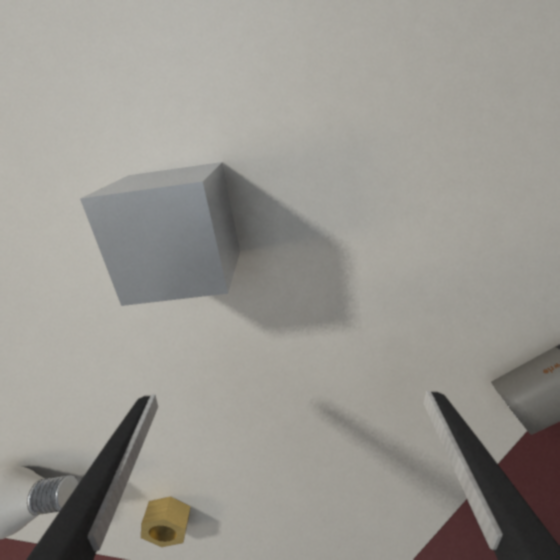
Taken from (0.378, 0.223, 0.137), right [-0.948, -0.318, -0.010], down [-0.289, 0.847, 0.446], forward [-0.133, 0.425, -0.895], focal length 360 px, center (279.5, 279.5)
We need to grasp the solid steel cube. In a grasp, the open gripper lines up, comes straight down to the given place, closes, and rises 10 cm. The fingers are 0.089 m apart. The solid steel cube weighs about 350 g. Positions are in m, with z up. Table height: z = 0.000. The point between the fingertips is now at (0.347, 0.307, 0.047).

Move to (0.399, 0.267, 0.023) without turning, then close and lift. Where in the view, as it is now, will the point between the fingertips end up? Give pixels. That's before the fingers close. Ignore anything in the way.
(178, 220)

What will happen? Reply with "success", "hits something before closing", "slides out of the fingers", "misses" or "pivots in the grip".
success

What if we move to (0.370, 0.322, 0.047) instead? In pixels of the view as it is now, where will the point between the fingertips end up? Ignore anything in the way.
(212, 413)

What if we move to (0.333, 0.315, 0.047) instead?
(319, 425)

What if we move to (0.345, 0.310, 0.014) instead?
(290, 348)

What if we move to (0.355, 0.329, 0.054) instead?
(247, 456)
